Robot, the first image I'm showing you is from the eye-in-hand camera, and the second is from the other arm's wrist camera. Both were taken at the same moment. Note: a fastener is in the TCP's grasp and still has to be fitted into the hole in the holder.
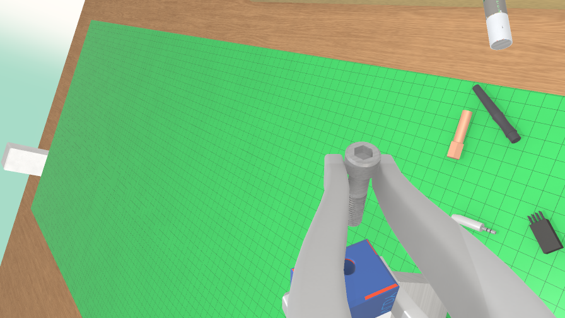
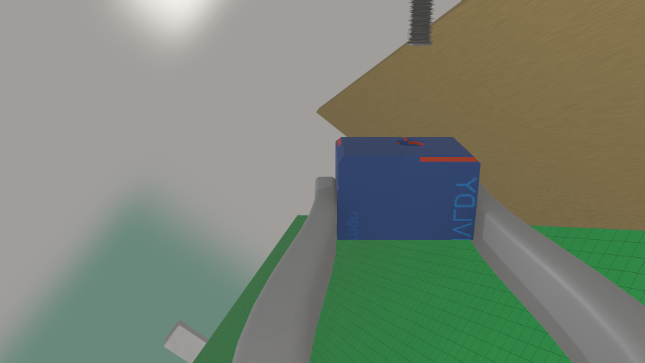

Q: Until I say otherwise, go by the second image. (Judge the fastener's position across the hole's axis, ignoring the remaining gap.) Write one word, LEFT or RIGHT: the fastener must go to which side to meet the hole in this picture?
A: LEFT
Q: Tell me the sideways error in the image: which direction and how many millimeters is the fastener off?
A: Right, 1.1 mm
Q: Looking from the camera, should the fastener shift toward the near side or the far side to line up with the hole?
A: Near side
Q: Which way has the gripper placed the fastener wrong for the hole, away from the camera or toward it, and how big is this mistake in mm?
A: Away from the camera, 4.3 mm.
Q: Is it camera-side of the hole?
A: No.
